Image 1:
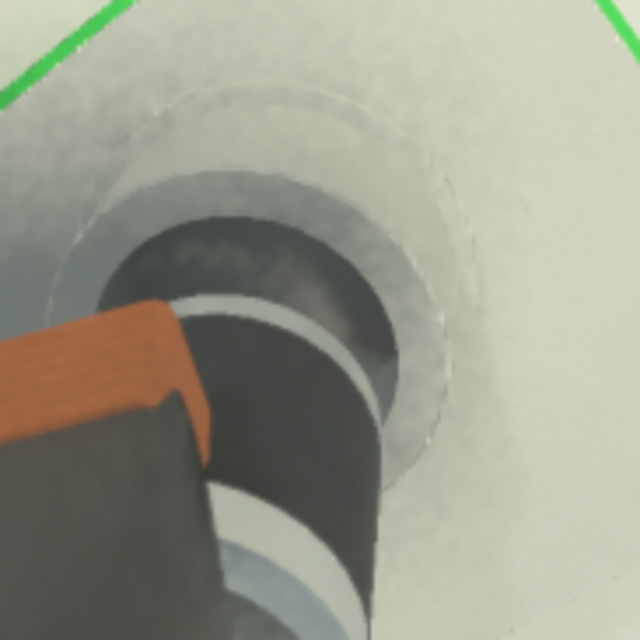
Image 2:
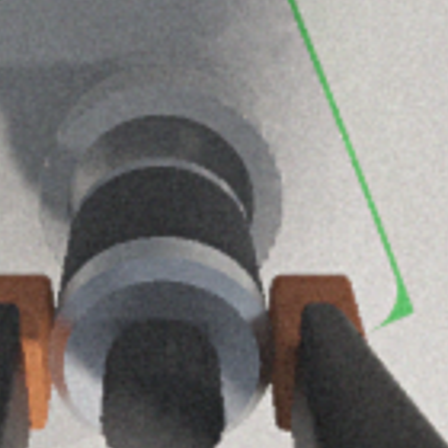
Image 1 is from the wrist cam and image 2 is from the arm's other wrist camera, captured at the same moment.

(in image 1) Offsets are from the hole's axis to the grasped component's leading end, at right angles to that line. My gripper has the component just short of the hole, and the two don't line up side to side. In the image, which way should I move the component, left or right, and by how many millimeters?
Left, 1.1 mm

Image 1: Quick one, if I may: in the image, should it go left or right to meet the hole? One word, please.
left

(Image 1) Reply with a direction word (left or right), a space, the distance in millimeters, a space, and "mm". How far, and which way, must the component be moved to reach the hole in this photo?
left 1.1 mm

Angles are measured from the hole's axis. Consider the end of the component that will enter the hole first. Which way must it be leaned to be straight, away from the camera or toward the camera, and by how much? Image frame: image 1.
Toward the camera, 3°

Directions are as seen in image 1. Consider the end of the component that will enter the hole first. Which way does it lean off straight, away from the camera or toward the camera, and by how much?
Away from the camera, 3°

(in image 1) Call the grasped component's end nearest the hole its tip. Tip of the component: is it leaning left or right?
Left.

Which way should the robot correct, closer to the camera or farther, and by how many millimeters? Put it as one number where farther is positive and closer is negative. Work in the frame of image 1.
+0.6 mm
